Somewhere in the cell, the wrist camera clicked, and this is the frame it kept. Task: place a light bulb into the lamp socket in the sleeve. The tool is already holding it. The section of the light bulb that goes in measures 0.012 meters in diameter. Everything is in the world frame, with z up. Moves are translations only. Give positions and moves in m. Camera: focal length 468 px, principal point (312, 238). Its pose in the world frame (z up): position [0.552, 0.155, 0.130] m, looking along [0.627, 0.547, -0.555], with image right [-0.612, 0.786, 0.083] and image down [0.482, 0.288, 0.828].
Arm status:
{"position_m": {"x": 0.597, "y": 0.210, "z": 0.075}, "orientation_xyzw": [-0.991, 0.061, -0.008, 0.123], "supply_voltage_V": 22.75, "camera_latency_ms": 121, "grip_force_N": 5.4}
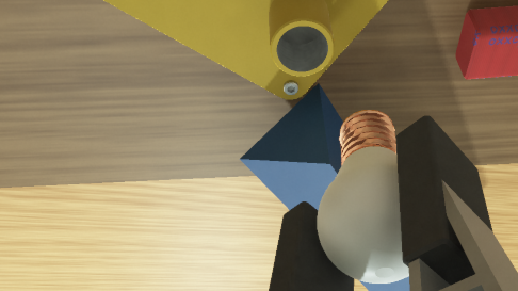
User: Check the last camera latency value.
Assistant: 121 ms
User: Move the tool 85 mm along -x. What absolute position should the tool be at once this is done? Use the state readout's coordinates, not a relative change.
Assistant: {"x": 0.512, "y": 0.210, "z": 0.075}
